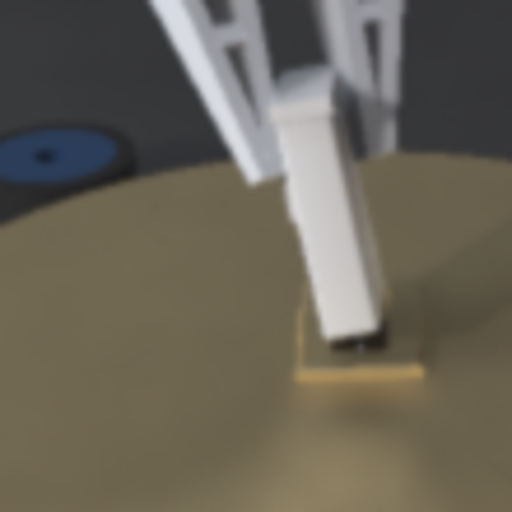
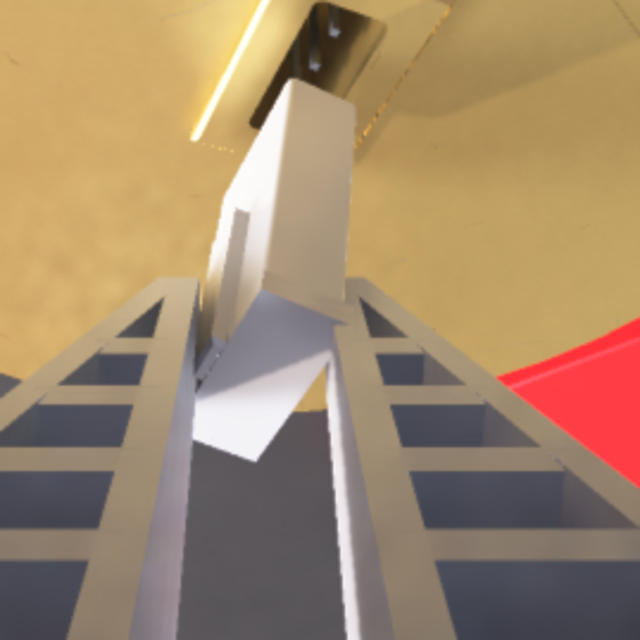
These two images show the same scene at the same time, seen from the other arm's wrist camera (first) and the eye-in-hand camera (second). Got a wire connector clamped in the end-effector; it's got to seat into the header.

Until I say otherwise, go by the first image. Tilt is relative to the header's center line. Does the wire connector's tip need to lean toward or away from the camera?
It needs to lean away from the camera.
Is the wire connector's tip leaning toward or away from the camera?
It's leaning toward the camera.
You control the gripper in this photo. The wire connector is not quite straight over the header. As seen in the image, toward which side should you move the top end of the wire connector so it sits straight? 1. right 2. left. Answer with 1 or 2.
1
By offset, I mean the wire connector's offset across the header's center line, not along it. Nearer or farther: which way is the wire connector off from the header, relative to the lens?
Nearer
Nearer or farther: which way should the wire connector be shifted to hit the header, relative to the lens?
Farther
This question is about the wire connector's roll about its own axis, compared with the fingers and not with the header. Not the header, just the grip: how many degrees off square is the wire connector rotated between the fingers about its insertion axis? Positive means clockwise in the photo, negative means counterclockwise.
24°
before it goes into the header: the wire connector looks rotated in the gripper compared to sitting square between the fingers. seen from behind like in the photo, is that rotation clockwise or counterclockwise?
clockwise
